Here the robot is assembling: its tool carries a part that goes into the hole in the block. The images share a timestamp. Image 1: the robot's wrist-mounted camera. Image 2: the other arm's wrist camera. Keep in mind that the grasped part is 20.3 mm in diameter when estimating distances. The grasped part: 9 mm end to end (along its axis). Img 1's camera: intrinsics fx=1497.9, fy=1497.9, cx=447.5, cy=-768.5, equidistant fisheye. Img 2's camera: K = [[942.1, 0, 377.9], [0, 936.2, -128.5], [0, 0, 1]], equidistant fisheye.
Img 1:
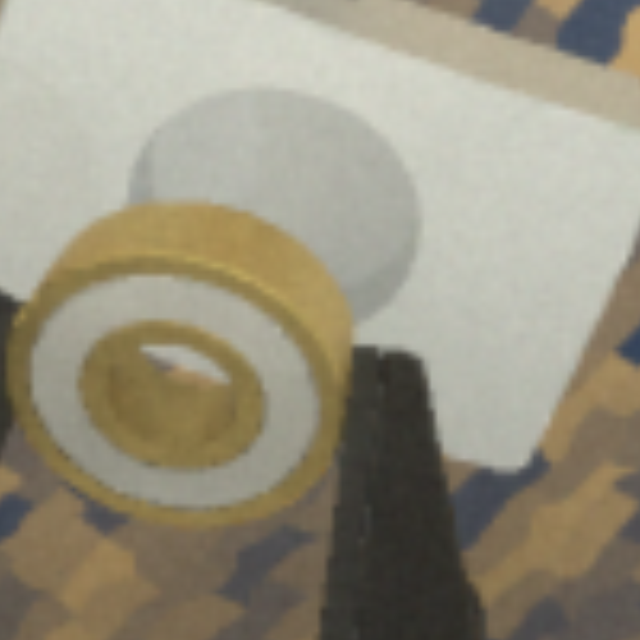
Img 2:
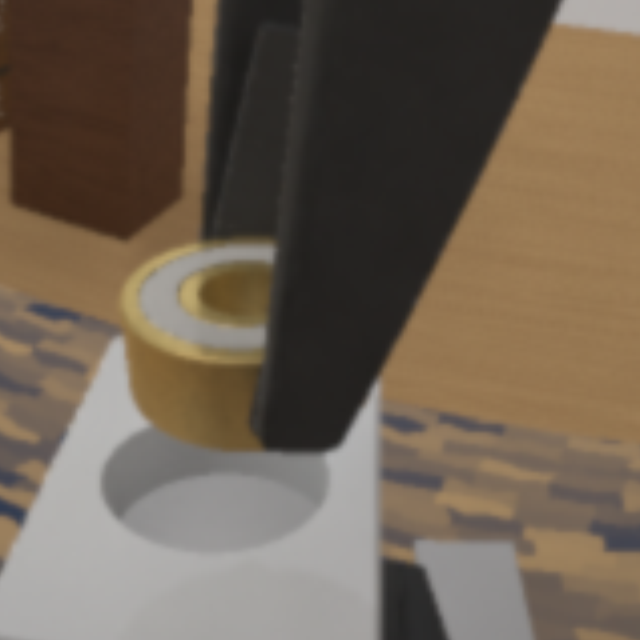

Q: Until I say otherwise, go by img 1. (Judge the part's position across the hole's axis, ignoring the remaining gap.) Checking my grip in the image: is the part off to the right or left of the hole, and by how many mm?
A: Left, 2.1 mm
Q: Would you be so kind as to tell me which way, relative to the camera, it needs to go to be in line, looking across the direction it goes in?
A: Toward the camera
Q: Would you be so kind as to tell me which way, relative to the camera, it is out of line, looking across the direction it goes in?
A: Away from the camera
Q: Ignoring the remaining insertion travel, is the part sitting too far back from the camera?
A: Yes.
